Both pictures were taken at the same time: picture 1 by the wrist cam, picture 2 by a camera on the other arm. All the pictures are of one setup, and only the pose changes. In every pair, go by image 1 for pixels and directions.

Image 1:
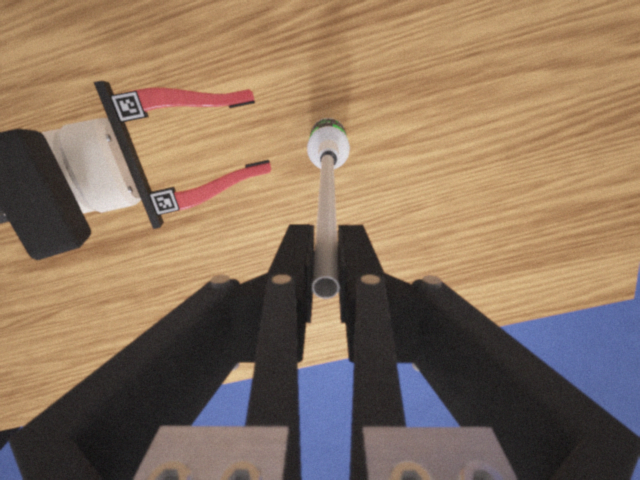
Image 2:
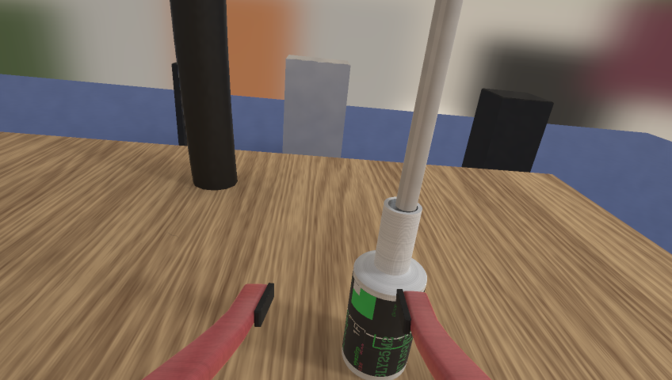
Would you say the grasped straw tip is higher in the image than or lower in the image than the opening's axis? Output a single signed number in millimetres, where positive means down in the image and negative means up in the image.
1

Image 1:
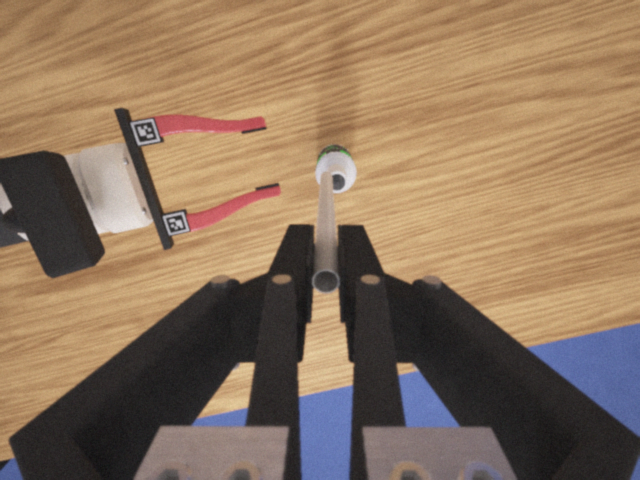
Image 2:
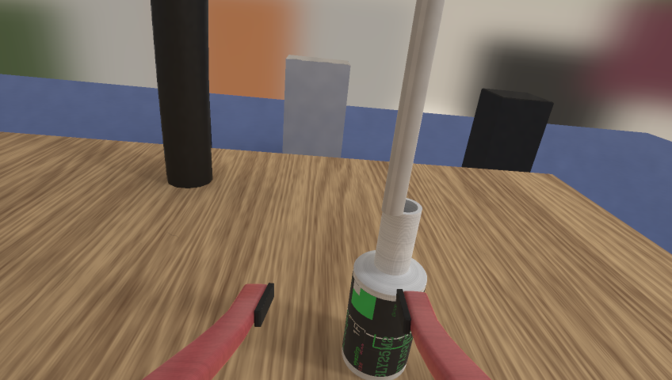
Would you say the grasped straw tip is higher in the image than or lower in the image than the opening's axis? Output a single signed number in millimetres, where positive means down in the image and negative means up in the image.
-4

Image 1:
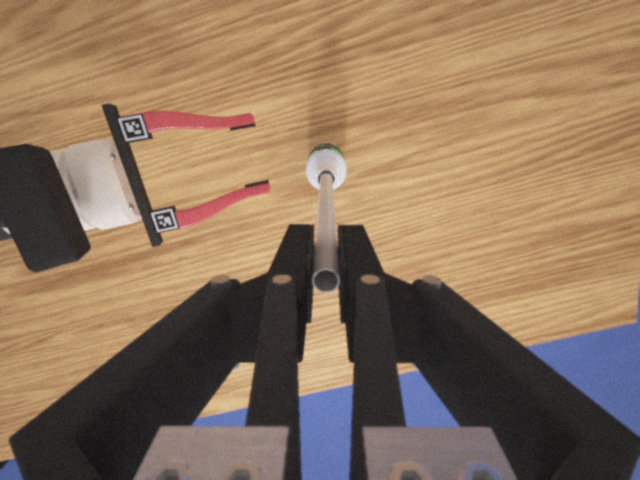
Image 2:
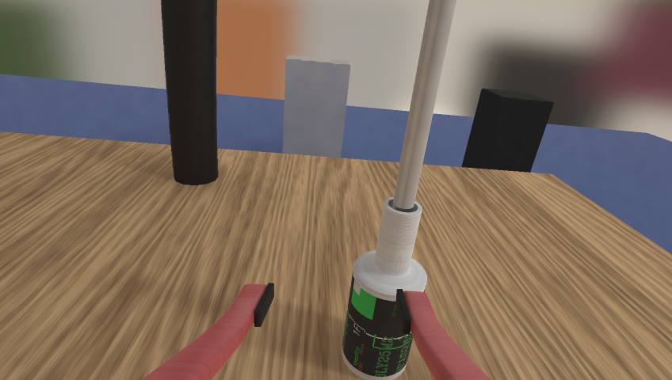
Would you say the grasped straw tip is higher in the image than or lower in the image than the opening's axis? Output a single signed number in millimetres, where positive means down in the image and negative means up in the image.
0
